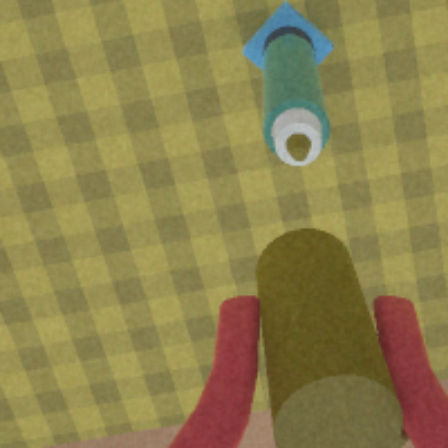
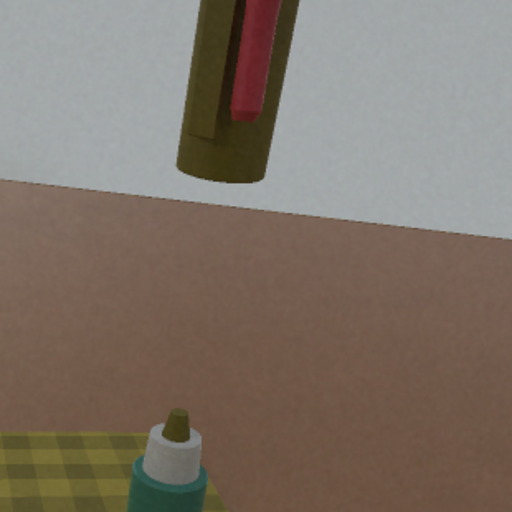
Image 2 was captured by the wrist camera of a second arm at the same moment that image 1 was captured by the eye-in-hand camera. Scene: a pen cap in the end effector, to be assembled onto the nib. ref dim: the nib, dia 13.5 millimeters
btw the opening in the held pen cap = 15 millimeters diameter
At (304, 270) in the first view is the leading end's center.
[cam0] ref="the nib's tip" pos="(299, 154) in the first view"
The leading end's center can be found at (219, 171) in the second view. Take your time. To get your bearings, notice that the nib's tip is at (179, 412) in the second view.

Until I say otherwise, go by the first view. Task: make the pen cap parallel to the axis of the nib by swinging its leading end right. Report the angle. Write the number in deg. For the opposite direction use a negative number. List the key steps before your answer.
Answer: Leading end at (304, 270)
30 mm back along its center line: (327, 376)
If it were straight, that would be at (313, 377)
The difference has a component of 13.8 px right
At about 6.6 px/mm, that's 13.8 / 6.6 = 2.1 mm
Its back end leans asin(2.1 / 30) = 4° that way, so its leading end points left
So: 4
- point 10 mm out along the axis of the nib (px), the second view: (185, 372)
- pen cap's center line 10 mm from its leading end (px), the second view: (228, 122)
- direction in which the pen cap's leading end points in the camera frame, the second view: [-0.09, 0.89, 0.44]
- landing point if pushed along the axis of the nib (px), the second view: (181, 409)
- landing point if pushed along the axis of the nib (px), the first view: (293, 151)
